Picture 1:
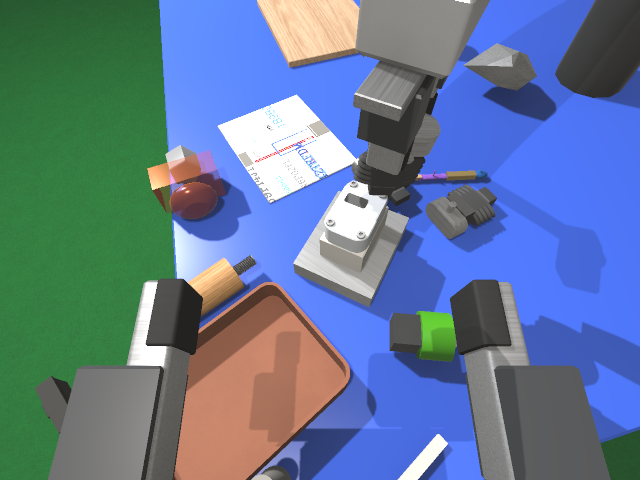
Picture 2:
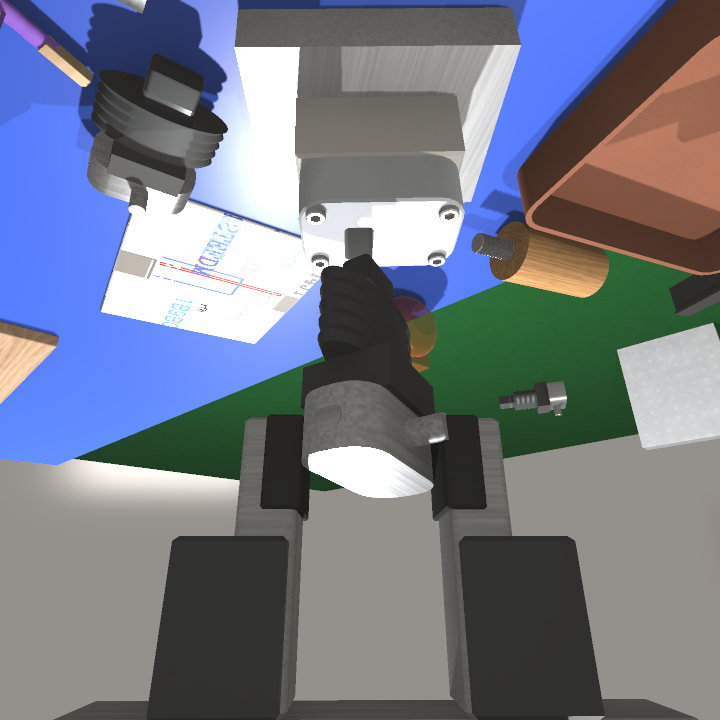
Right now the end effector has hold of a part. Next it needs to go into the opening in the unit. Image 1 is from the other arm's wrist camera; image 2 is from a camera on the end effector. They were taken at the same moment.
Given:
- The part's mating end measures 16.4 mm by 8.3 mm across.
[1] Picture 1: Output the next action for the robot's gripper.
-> Swing the part's rear end 8° left, pivoting on its tip. Turn it 31° clockwise, as seen from its rear end. Shift the part 15.2 mm left and 6.4 mm away from the camera. Then push it straight in.
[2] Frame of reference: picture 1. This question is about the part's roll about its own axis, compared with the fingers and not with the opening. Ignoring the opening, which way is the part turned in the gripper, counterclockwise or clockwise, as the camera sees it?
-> It's turned counterclockwise in the gripper.
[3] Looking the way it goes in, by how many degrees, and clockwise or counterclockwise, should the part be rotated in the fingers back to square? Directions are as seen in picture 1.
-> It should be rotated 31° clockwise back to square.
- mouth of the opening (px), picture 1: [356, 200]
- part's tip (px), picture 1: [379, 190]
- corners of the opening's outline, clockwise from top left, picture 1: [348, 192], [369, 200], [364, 209], [343, 200]
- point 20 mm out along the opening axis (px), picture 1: [358, 183]
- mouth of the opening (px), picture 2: [358, 244]
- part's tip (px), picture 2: [368, 273]
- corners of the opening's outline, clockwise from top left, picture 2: [344, 227], [374, 227], [371, 259], [345, 259]
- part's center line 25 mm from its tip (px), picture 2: [369, 348]
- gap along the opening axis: 22.2 mm
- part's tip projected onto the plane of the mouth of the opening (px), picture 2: [365, 211]
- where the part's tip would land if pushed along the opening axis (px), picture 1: [375, 210]
